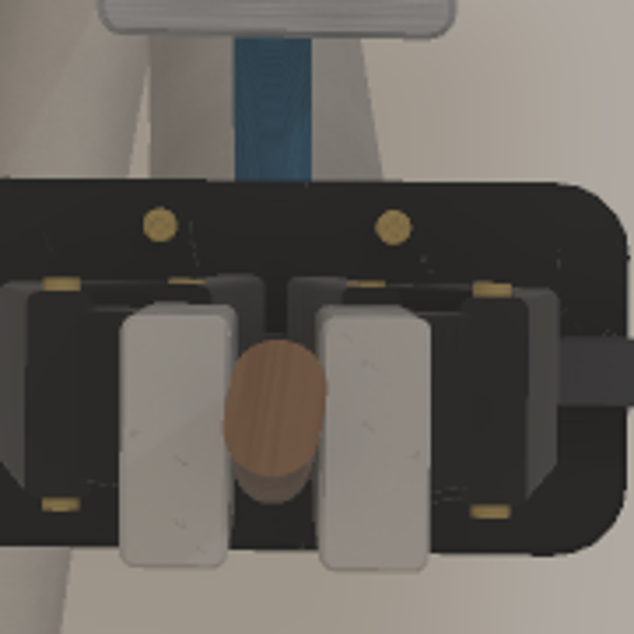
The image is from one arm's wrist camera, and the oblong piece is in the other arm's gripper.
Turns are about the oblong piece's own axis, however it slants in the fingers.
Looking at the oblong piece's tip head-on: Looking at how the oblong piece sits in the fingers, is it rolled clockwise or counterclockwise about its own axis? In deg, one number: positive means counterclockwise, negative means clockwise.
-8
